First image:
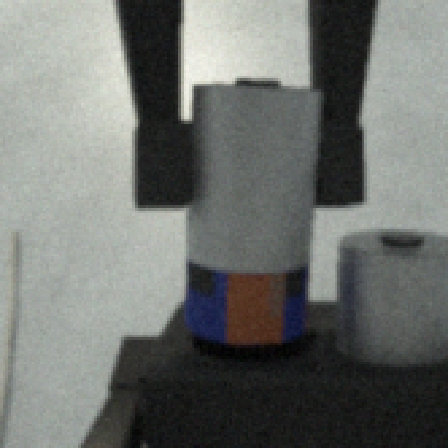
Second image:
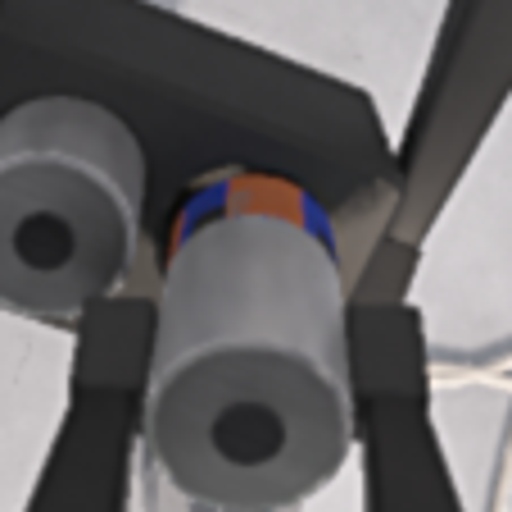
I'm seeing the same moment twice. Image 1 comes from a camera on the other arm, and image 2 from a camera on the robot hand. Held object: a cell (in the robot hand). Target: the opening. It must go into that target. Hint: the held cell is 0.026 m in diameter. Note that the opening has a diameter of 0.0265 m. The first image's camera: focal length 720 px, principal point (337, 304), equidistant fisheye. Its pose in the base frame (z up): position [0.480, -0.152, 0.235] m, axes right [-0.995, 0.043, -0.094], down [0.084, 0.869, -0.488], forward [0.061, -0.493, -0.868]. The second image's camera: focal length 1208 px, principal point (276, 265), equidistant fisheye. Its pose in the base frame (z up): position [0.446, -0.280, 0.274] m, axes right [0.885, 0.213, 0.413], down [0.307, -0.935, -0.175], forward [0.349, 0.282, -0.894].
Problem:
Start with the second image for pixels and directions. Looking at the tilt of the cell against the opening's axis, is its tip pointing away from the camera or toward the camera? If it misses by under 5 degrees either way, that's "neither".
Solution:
neither
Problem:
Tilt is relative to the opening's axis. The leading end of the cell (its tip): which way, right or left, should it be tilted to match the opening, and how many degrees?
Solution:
Left, 3°
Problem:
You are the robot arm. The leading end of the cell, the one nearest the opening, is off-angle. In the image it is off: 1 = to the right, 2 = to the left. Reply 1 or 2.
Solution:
1
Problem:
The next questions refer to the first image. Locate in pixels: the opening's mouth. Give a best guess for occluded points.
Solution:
(253, 336)
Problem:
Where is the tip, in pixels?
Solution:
(246, 324)
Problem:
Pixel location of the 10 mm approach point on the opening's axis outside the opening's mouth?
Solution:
(252, 292)
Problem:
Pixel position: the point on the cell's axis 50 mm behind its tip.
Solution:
(257, 85)
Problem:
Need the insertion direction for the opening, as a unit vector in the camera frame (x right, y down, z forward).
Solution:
[-0.03, 0.95, 0.32]
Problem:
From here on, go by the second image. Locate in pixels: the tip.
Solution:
(253, 251)
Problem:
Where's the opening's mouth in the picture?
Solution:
(241, 245)
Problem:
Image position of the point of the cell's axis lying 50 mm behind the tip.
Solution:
(248, 431)
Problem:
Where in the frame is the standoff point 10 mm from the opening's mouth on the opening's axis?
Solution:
(243, 274)
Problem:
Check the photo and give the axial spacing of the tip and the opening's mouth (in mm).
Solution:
3.2 mm
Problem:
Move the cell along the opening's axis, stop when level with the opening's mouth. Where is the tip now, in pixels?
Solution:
(252, 242)
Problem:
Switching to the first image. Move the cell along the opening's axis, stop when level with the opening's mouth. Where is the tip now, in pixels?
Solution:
(246, 338)
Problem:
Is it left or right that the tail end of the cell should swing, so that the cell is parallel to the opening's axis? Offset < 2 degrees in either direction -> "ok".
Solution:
Left
